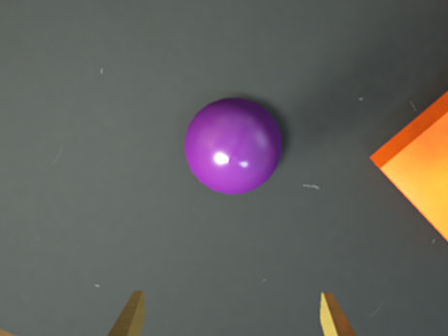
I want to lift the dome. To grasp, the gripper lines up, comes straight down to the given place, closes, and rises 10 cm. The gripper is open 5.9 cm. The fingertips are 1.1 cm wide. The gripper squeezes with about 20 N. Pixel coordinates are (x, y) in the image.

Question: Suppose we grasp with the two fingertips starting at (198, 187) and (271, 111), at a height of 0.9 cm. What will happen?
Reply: It's held firmly, and lifts cleanly.
